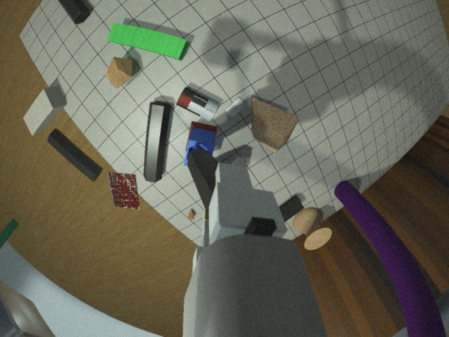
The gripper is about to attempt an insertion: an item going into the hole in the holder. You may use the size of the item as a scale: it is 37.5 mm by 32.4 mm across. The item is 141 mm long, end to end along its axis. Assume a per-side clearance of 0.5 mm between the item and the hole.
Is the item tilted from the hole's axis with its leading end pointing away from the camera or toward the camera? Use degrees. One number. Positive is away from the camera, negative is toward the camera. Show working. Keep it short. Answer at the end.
Leading end at [199, 159]
50 mm back along its center line: [206, 171]
If it were straight, that would be at [197, 180]
The difference has a component of 8.7 px toward the camera
At about 0.7 px/mm, that's 8.7 / 0.7 = 12.4 mm
Its back end leans asin(12.4 / 50) = 14° that way, so its leading end points away from the camera
Answer: 14

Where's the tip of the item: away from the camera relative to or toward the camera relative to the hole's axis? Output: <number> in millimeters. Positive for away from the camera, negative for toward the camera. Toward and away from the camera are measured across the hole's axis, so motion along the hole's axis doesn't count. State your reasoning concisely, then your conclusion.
Leading end at [199, 159], hole at [198, 155]
Gap along the axis ≈ 19.3 mm
Pushed straight in, it lands at [199, 153]
Its miss has a component of 2.7 px toward the camera
Scale that way ≈ 0.59 px/mm
Offset = 2.7 / 0.59 = 4.6 mm
Answer: -4.6

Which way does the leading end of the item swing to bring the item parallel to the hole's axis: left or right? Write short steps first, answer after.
Leading end at [199, 159]
50 mm back along its center line: [206, 171]
If it were straight, that would be at [197, 180]
The difference has a component of 8.8 px right
At about 0.85 px/mm, that's 8.8 / 0.85 = 10.4 mm
Its back end leans asin(10.4 / 50) = 12° that way, so its leading end points left
Answer: right
